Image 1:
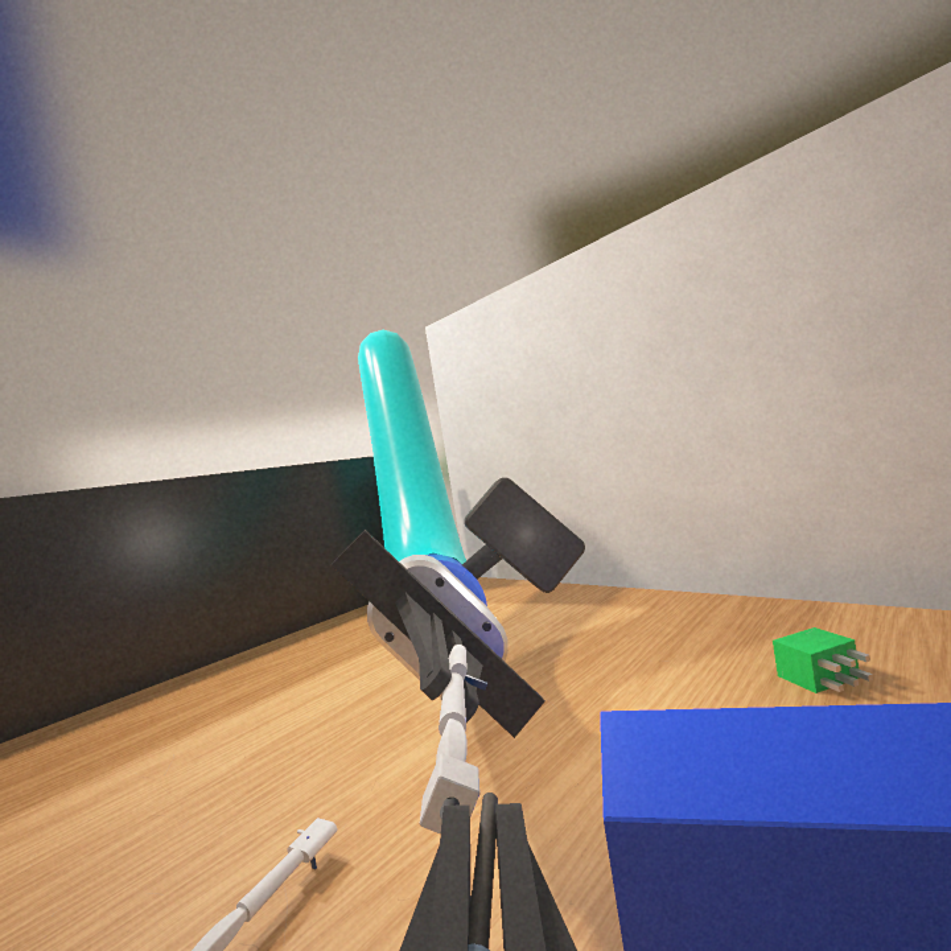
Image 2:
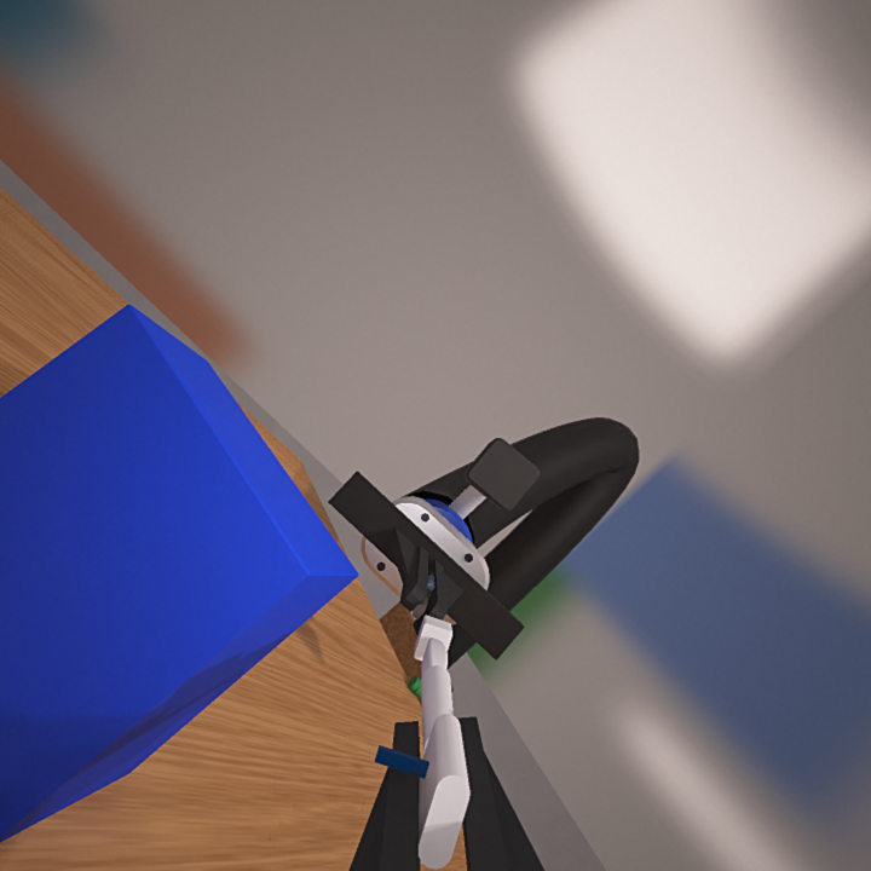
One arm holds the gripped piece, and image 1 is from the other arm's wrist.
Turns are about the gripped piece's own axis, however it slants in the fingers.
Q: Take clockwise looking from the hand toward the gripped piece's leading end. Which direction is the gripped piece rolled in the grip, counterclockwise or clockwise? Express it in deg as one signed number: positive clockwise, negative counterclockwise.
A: 21
